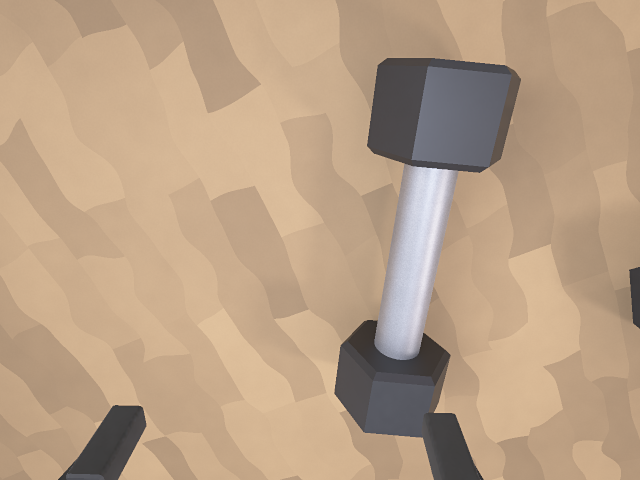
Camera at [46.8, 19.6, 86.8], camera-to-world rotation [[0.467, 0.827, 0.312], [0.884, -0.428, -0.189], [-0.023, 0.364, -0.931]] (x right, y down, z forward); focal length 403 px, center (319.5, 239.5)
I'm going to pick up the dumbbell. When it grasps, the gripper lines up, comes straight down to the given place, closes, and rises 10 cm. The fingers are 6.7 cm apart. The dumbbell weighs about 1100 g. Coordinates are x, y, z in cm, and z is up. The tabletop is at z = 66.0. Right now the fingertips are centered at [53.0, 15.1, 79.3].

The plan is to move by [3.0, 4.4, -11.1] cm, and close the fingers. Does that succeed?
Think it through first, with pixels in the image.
Open fingertips: [345, 256] and [479, 258]
Their height above the table: 2.2 cm
Way in: clear.
The fingers overlap it by 1.6 cm from their tips.
Width at the pads: 2.4 cm
Once gripped, the pads press on it about 5° from head-on.
Weight: about 1100 g
Center of mass: [413, 260], 0.0 cm horizontally from the middle of where it's gripped
The pads can hold that.
Answer: Yes.
